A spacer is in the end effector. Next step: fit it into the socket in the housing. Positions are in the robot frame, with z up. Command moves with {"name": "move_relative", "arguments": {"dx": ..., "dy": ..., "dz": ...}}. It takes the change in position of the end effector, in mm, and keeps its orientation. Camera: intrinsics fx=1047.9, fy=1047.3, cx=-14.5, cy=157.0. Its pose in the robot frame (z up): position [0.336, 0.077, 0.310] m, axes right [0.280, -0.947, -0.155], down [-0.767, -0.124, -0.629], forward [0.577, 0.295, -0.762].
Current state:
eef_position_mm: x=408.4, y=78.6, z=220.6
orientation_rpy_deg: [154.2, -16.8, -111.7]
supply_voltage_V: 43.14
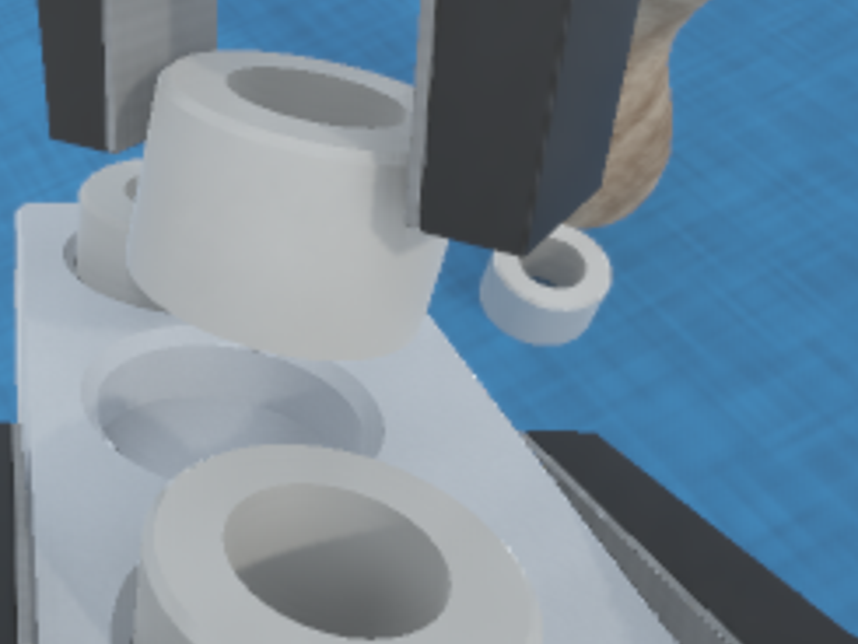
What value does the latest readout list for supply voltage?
43.14 V

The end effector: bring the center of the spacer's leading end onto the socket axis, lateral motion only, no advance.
{"name": "move_relative", "arguments": {"dx": 5.0, "dy": 3.3, "dz": -2.9}}
